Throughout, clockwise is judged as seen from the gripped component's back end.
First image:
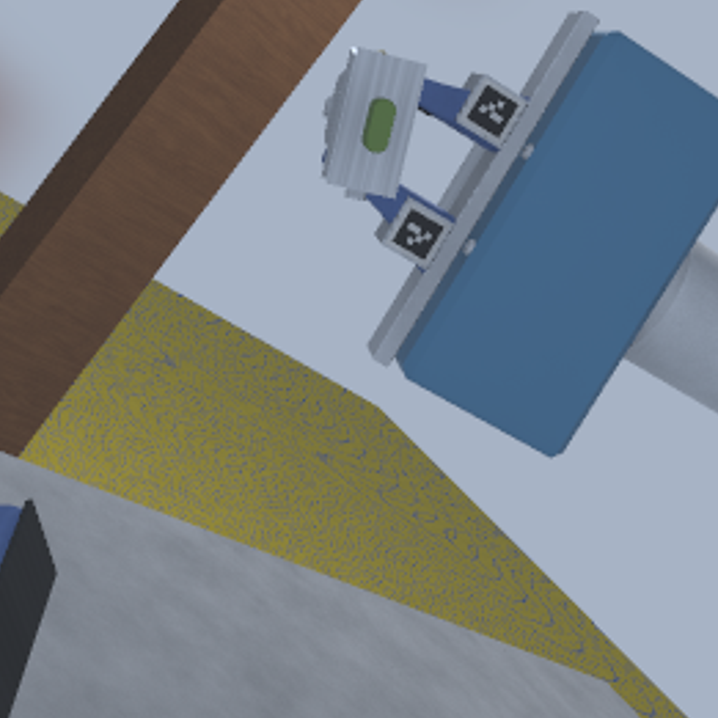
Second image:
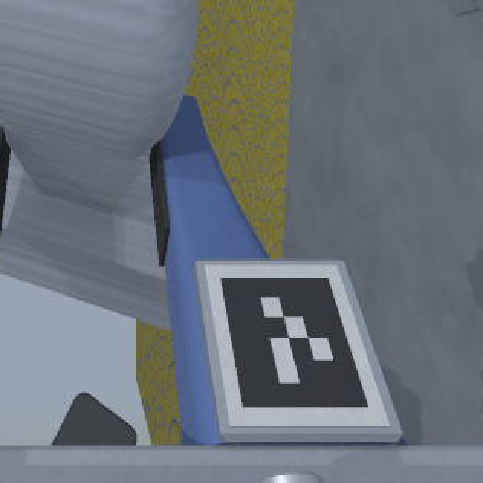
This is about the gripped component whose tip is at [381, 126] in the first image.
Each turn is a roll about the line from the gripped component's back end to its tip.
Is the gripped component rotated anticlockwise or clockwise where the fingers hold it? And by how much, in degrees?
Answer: 18° clockwise
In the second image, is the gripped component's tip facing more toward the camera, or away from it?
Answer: away
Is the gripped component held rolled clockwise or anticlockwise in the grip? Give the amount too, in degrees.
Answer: 18° clockwise
